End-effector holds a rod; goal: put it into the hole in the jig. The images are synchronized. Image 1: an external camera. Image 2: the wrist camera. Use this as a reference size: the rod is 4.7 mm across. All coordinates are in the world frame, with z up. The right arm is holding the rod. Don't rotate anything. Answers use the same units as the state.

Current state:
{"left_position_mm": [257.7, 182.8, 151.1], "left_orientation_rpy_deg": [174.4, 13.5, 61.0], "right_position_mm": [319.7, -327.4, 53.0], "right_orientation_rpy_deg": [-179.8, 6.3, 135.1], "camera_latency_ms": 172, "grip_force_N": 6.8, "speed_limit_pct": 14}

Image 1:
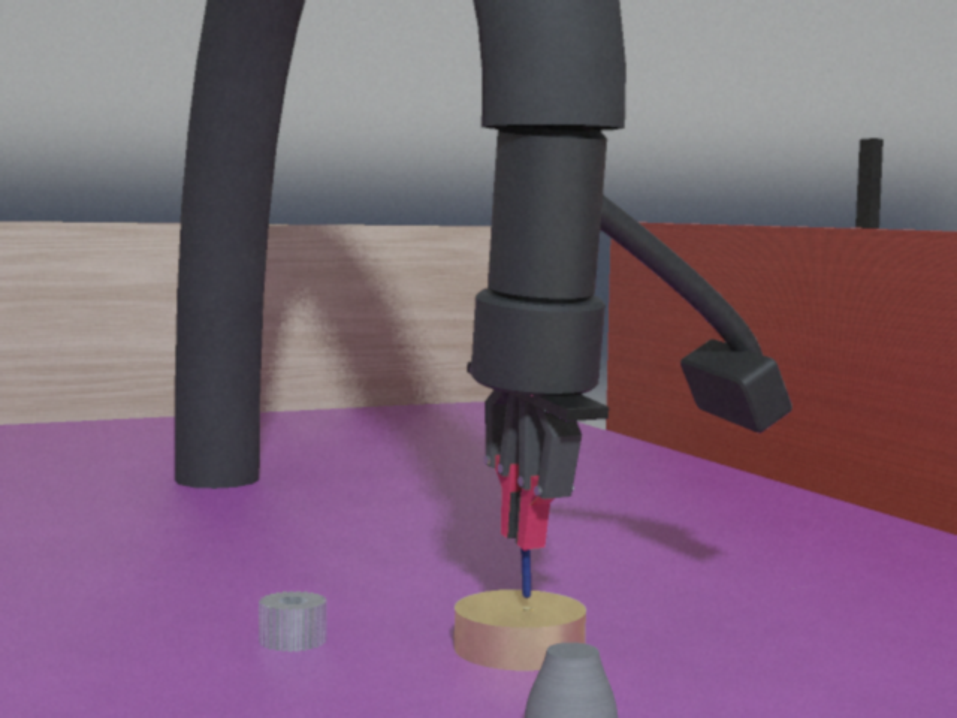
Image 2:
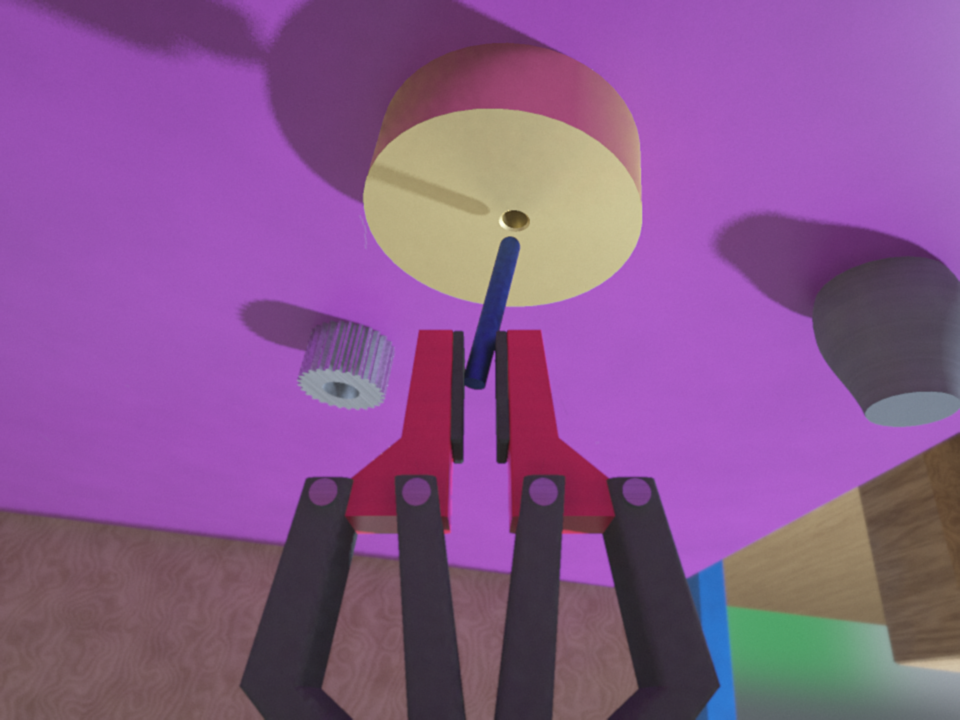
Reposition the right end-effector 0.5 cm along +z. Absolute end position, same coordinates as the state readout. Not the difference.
[319.7, -327.4, 58.0]
